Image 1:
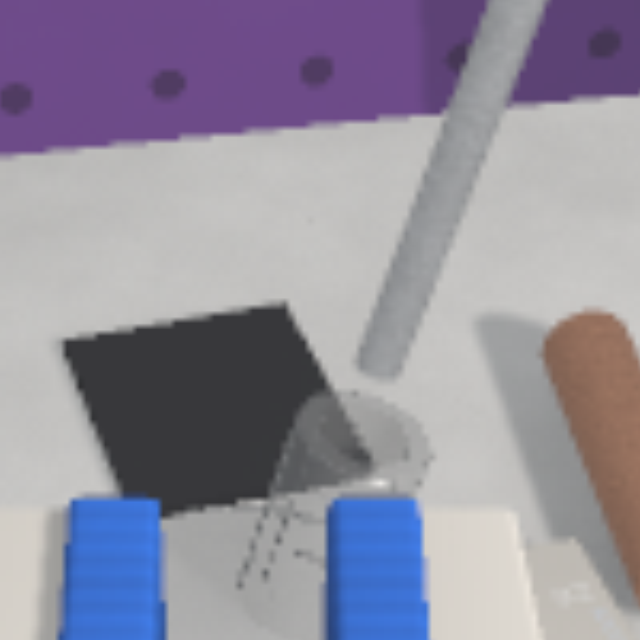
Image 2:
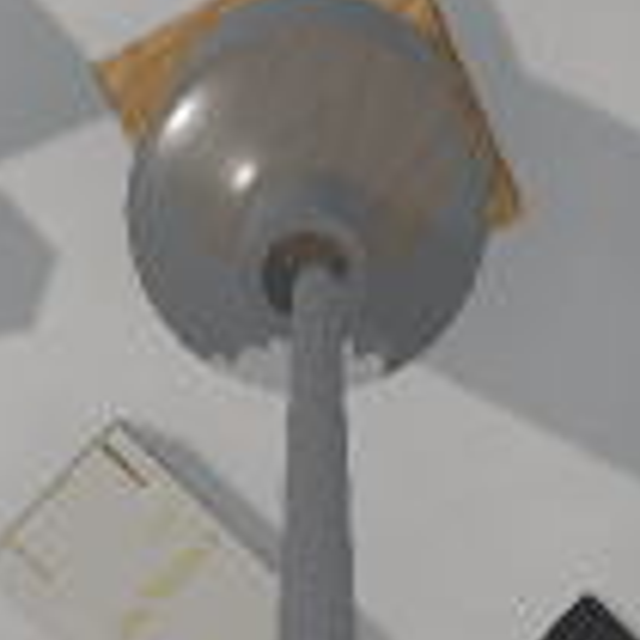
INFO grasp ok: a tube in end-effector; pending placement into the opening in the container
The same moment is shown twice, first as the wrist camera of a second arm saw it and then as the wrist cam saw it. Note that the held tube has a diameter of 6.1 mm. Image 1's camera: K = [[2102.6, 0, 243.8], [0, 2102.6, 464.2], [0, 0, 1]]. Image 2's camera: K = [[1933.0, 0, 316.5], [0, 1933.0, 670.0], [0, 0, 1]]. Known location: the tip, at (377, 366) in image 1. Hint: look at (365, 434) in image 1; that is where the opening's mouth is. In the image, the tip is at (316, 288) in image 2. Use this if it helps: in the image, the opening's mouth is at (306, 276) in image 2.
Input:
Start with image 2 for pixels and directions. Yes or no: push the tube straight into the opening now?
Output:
Yes. It's lined up and straight, so slide it straight in.
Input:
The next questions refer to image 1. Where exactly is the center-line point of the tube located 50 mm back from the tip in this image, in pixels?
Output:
(508, 26)
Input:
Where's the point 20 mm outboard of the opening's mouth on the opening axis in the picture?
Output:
(411, 315)
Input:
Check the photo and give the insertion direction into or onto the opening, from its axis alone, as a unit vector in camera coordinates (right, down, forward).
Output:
[-0.25, 0.74, 0.63]
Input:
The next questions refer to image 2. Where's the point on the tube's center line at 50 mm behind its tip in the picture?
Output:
(316, 396)
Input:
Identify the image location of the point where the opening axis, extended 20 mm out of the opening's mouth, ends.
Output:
(305, 311)
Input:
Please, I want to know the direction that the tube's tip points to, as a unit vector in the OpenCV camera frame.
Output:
[0.00, -0.41, 0.91]
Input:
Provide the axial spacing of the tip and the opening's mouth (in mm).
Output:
11.3 mm
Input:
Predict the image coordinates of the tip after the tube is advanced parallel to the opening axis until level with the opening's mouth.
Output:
(316, 269)
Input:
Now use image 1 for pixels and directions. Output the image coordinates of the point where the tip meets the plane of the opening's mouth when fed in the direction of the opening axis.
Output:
(352, 432)
